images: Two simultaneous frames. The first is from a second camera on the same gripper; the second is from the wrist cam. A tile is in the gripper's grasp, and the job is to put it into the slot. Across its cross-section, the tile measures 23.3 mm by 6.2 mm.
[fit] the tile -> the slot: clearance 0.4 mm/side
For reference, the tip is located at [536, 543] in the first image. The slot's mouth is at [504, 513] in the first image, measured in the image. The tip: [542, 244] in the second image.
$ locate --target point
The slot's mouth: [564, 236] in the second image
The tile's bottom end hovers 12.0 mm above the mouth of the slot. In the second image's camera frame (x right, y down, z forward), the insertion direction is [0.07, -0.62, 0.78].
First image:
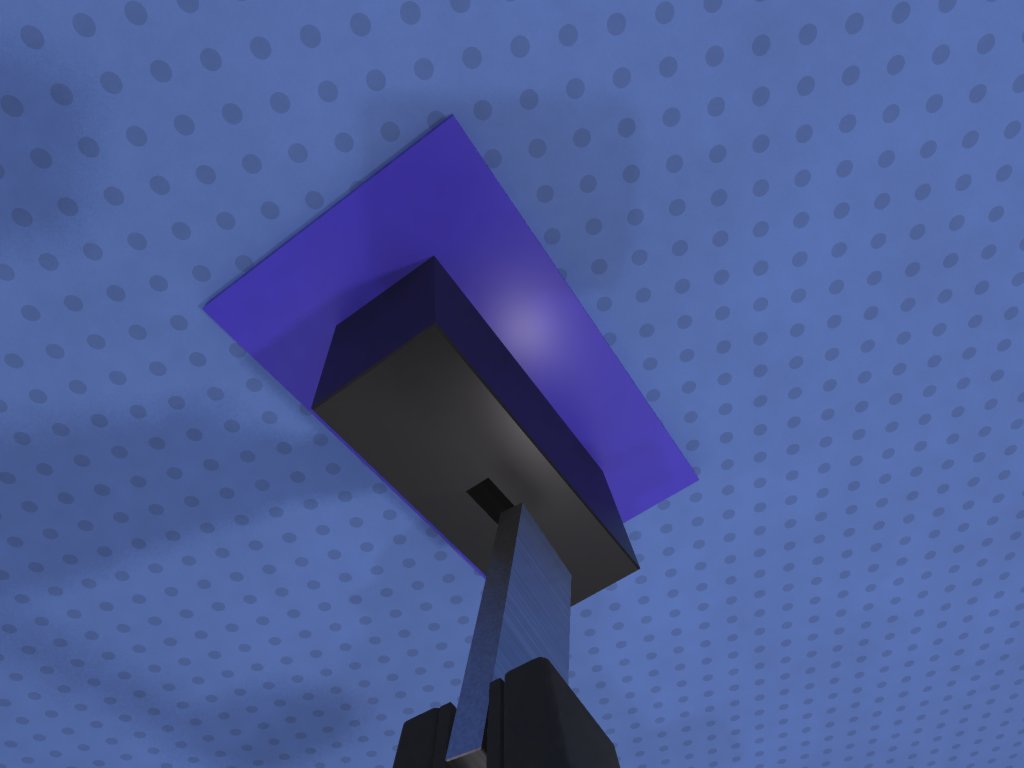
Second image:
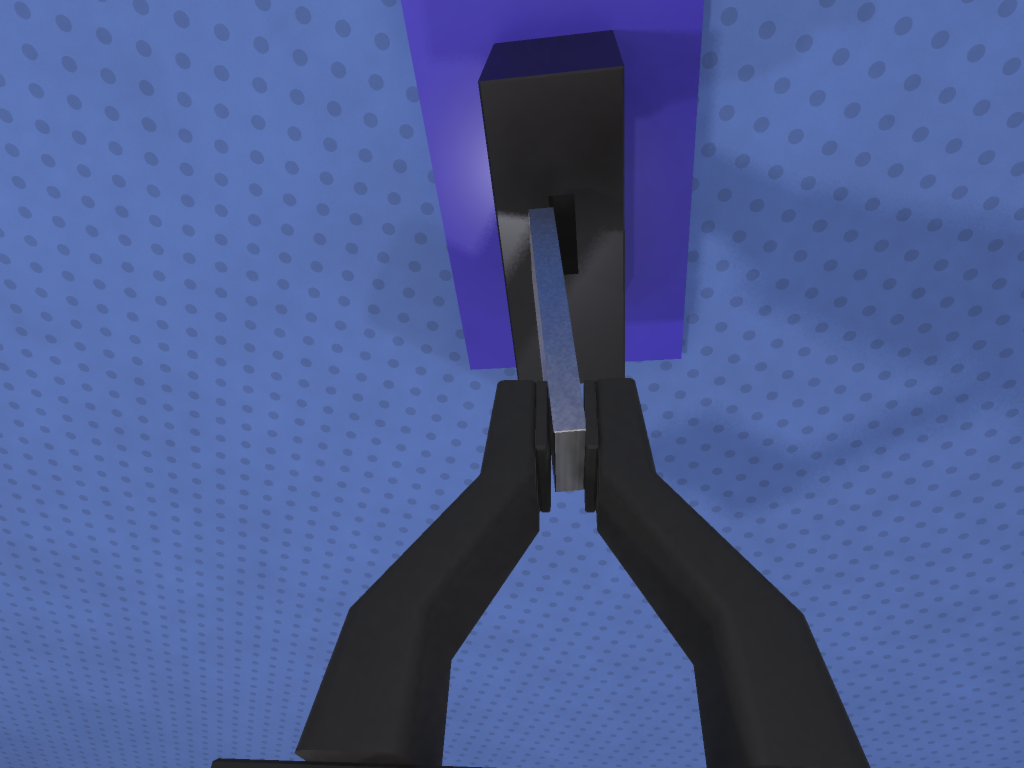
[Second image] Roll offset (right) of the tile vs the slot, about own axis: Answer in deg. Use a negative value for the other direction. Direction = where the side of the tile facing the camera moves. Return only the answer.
3
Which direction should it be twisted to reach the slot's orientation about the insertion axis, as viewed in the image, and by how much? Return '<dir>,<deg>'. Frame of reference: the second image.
counterclockwise,3
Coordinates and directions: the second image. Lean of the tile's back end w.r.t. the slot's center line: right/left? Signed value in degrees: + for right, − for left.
6
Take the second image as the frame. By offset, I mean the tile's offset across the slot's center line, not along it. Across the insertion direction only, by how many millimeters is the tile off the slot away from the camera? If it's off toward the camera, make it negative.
-3.3 mm
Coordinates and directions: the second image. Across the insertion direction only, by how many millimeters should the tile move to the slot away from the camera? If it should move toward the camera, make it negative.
+3.3 mm
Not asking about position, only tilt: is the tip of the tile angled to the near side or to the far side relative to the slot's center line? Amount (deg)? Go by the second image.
near side, 14°
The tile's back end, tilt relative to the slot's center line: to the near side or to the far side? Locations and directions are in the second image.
far side
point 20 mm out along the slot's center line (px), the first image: [512, 570]
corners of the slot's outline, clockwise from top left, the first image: [465, 491], [488, 477], [540, 533], [518, 546]
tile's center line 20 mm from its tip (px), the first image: [530, 597]
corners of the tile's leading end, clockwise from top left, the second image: [528, 208], [553, 206], [554, 276], [532, 278]
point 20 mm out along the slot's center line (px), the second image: [564, 270]
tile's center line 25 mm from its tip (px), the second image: [550, 312]
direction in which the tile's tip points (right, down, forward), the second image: [-0.05, -0.79, 0.61]
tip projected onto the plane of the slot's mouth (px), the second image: [543, 225]
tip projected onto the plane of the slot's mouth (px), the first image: [529, 511]
